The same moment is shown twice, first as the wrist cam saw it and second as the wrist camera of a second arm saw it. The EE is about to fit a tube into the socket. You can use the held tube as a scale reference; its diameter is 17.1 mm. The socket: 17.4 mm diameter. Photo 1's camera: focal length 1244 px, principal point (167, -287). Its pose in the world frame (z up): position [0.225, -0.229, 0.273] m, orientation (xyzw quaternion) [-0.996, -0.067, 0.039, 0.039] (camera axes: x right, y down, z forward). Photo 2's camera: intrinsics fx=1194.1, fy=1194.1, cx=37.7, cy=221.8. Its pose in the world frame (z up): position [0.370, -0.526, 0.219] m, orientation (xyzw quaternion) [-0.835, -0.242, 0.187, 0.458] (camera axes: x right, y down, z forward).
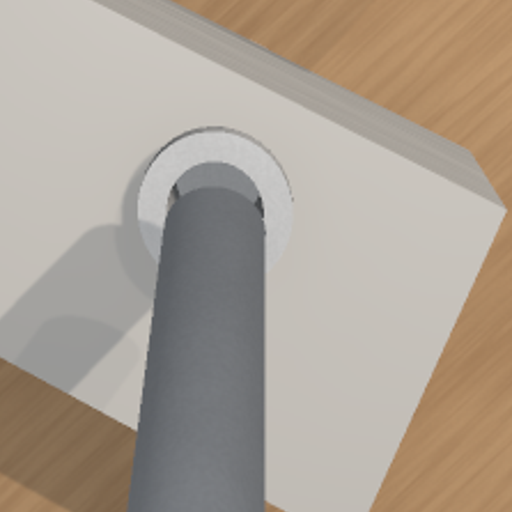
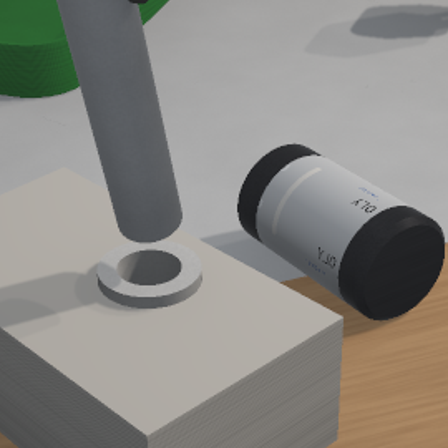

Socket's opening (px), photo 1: (215, 211)
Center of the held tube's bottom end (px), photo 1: (214, 232)
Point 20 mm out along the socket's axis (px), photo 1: (210, 249)
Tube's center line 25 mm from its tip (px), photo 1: (207, 337)
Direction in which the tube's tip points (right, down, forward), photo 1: [0.08, -0.22, 0.97]
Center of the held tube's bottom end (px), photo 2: (149, 218)
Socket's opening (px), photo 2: (149, 267)
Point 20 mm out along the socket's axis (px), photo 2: (145, 202)
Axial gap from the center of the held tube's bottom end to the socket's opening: 14.7 mm
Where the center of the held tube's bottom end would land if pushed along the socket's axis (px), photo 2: (152, 265)
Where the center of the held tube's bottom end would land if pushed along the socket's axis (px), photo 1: (217, 205)
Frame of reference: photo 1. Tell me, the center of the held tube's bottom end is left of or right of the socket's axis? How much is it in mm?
0.3 mm right
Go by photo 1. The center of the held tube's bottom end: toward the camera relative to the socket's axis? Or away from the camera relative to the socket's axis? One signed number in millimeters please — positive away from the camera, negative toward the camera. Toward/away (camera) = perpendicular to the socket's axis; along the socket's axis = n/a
-1.1
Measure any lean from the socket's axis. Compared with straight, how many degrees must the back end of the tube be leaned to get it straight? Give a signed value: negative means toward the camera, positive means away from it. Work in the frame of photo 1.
-17°
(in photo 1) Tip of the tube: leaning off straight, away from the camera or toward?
Toward
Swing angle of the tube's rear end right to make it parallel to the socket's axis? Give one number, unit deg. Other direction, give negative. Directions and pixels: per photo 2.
7
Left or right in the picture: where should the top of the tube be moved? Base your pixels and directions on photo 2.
Right
